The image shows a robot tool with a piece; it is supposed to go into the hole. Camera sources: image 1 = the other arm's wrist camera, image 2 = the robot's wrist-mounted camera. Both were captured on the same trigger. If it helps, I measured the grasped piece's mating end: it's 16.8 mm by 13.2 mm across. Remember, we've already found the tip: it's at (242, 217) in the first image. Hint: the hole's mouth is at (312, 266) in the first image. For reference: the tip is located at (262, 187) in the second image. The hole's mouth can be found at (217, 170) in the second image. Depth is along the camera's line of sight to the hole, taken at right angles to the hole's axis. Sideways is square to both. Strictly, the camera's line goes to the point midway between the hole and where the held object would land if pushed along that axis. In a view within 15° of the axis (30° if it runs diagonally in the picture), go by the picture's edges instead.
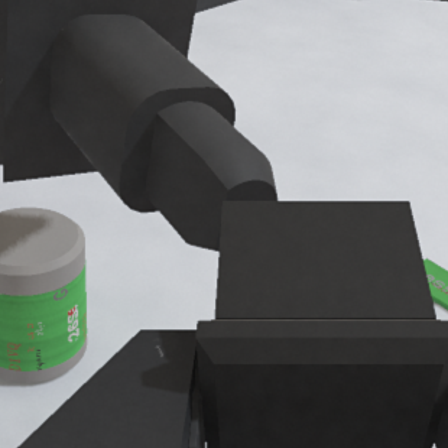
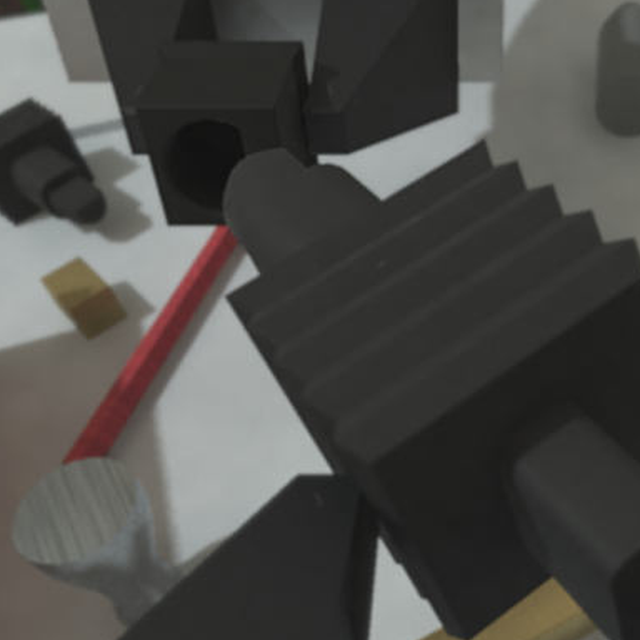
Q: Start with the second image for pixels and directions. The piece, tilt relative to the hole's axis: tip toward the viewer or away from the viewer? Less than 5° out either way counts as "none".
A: away
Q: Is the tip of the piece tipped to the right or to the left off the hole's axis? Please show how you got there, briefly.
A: Tip at (262, 187)
50 mm back along its center line: (427, 355)
If it were straight, that would be at (185, 407)
The difference has a component of 202.9 px to the right
At about 8.51 px/mm, that's 202.9 / 8.51 = 23.8 mm
Its tail end leans asin(23.8 / 50) = 28° that way, so its tip points to the left
Final answer: left
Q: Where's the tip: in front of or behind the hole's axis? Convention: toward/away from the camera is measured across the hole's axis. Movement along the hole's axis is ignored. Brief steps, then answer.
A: The second image: tip at (262, 187), hole at (217, 170)
The first image: tip at (242, 217), hole at (312, 266)
Let g be the gap along the axis, d the offset away from the second image's camera, and s the offset to the right in the second image
s ≈ 7.4 mm
In the second image it looks -0.6 mm out along the axis: 0.53 g + 0.85 d - 0.04 s = -0.6
In the first image it looks 7.3 mm out along the axis: 0.69 g - 0.67 d - 0.29 s = 7.3
Solving: g = 8.3 mm, d = -5.5 mm
Final answer: in front
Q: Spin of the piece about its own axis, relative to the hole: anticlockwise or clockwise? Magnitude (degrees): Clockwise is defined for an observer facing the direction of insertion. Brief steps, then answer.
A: Across its tip, its midline runs from (237, 202) to (287, 172)
Matched to the hole, that would run from (234, 195) to (289, 179)
So it's rolled about 15° anticlockwise
Final answer: anticlockwise, 15°
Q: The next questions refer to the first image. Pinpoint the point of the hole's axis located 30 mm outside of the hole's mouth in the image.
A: (303, 136)
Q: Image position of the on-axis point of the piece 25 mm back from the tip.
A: (157, 130)
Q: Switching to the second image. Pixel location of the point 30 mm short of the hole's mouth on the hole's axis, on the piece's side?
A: (171, 274)
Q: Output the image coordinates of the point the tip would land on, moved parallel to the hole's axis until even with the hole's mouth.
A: (271, 162)
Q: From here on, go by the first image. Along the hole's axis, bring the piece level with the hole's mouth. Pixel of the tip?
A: (240, 258)
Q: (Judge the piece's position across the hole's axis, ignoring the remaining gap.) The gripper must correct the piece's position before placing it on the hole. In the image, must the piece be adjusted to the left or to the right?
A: To the right
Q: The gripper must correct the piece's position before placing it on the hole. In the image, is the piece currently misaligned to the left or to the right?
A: To the left
